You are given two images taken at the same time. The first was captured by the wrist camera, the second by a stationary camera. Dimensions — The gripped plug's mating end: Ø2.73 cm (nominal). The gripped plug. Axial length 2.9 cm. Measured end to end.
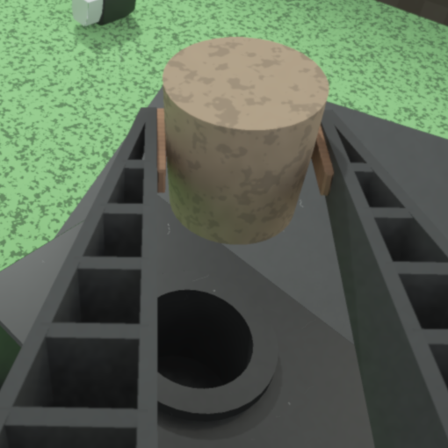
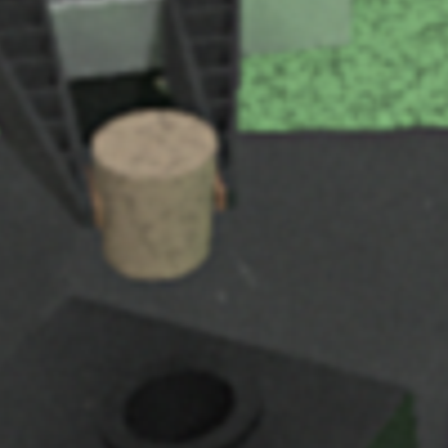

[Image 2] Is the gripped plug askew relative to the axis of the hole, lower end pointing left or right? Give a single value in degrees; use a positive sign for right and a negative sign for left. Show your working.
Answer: Lower end at x=156, y=248
20 mm back along its center line: x=155, y=176
If it were straight, that would be at x=146, y=177
The difference has a component of 9.2 px right
At about 4.26 px/mm, that's 9.2 / 4.26 = 2.2 mm
Its rear end leans asin(2.2 / 20) = 6° that way, so its lower end points left
Answer: -6

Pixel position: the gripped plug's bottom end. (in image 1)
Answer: x=231, y=198

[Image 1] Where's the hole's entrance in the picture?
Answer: x=195, y=336

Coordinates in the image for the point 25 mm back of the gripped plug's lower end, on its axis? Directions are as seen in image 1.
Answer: x=243, y=96

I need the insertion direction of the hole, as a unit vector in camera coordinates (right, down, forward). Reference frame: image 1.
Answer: [-0.11, 0.77, 0.63]

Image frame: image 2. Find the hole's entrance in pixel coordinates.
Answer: x=179, y=406

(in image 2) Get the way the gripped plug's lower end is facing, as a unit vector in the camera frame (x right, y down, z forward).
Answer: [-0.02, 0.94, 0.33]

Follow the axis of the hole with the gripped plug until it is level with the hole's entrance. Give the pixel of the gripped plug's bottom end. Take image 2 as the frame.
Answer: x=179, y=405

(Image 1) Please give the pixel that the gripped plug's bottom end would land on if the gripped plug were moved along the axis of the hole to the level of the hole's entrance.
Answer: x=195, y=337
